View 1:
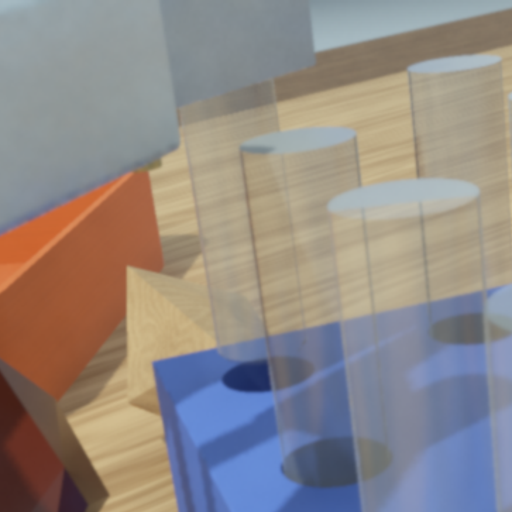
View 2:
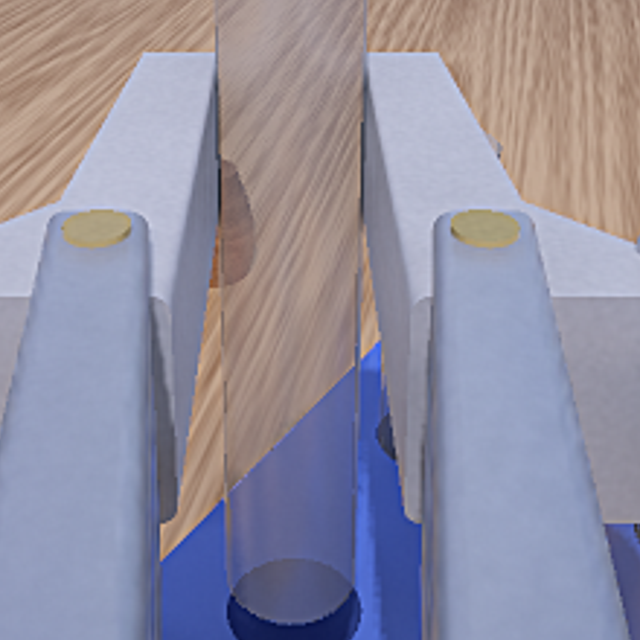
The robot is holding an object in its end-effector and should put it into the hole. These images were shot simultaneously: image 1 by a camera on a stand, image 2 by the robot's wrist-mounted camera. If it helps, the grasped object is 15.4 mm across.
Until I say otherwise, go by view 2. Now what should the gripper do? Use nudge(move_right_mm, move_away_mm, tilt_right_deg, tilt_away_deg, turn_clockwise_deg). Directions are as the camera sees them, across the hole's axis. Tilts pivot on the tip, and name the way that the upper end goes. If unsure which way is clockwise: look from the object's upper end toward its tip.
nudge(0.4, 0.0, 0, 0, 0)
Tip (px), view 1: (262, 349)
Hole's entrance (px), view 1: (268, 373)
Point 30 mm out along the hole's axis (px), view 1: (244, 205)
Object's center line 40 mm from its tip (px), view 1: (229, 116)
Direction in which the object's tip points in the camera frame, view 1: [0.13, 0.92, 0.37]
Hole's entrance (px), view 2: (294, 608)
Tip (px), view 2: (290, 578)
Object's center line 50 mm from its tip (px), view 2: (290, 196)
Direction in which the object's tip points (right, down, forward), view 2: [0.00, 0.95, 0.30]
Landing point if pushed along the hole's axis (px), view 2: (290, 608)
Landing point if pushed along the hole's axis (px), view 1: (266, 373)
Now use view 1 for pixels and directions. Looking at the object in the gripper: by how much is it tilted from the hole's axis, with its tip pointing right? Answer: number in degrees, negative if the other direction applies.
0
